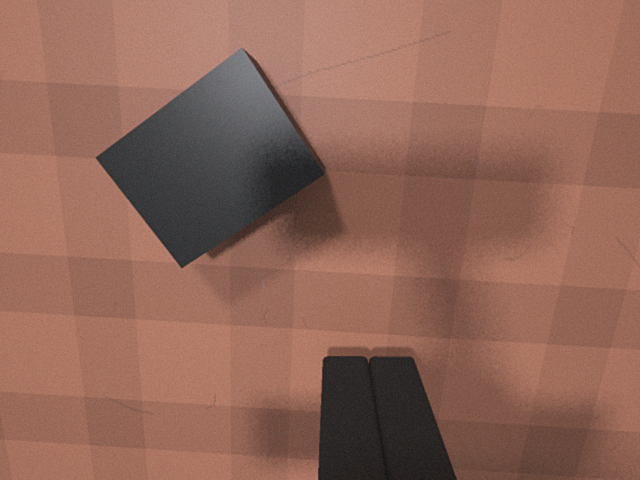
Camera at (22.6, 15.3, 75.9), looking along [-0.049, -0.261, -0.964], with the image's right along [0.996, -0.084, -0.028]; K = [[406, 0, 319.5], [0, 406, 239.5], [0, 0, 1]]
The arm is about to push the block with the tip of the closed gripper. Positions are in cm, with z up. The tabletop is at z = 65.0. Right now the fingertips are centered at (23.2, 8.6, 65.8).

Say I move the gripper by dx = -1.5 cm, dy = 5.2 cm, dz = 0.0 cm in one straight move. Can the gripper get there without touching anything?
No

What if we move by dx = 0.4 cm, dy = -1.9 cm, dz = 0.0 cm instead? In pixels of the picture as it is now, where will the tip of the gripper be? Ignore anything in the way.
(385, 429)

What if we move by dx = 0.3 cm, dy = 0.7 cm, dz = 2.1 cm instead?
(387, 397)
